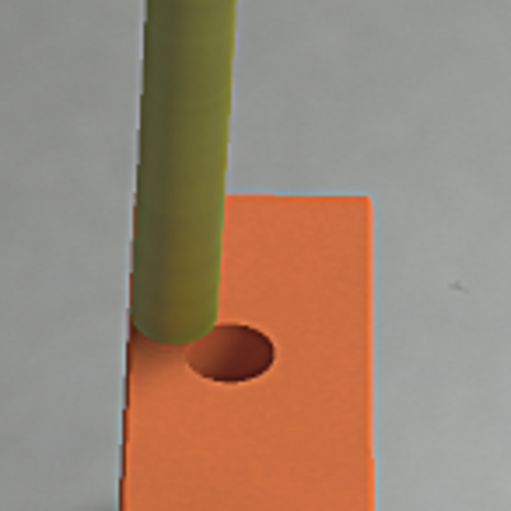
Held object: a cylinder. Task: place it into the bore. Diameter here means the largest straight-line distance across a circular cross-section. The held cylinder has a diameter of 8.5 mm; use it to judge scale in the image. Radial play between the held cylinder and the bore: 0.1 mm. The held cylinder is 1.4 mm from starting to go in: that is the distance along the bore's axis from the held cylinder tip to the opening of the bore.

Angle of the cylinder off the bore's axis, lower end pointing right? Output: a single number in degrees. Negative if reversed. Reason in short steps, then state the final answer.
Lower end at (173, 313)
30 mm back along its center line: (187, 77)
If it were straight, that would be at (177, 66)
The difference has a component of 10.2 px right
At about 10.66 px/mm, that's 10.2 / 10.66 = 1.0 mm
Its tail end leans asin(1.0 / 30) = 2° that way, so its lower end points left
Answer: -2

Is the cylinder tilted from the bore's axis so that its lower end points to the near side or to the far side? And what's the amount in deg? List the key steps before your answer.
Lower end at (173, 313)
30 mm back along its center line: (187, 77)
If it were straight, that would be at (177, 66)
The difference has a component of 11.0 px to the near side
At about 6.45 px/mm, that's 11.0 / 6.45 = 1.7 mm
Its tail end leans asin(1.7 / 30) = 3° that way, so its lower end points to the far side
Answer: Far side, 3 deg

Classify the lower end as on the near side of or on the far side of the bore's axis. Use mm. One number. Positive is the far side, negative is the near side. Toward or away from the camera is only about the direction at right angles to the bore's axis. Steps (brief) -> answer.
Lower end at (173, 313), bore at (229, 353)
Gap along the axis ≈ 1.4 mm
Pushed straight in, it lands at (173, 324)
Its miss has a component of 27.7 px to the far side
Scale that way ≈ 6.68 px/mm
Offset = 27.7 / 6.68 = 4.1 mm
Answer: 4.1

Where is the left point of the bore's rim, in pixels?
(184, 352)

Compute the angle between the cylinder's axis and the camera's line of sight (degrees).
47 deg

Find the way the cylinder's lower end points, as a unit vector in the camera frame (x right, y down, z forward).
[-0.08, 0.82, 0.57]

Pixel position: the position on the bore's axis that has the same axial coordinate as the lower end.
(230, 342)
